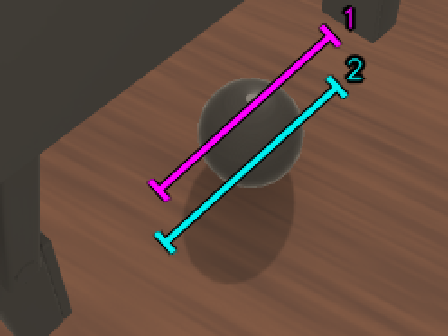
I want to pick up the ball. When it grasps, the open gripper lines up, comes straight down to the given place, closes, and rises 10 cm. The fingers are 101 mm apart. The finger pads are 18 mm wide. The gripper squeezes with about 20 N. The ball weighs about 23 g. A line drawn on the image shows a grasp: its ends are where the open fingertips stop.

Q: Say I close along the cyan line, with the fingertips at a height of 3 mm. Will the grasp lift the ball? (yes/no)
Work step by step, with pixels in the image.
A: Open fingertips: (165, 242) and (336, 87)
Way in: clear.
The fingers overlap it by 39 mm from their tips.
Width at the pads: 41 mm
Once gripped, the pads press on it head-on.
Weight: about 23 g
Center of mass: (250, 132), 2 mm horizontally from the middle of where it's gripped
The pads can hold that.
Answer: yes
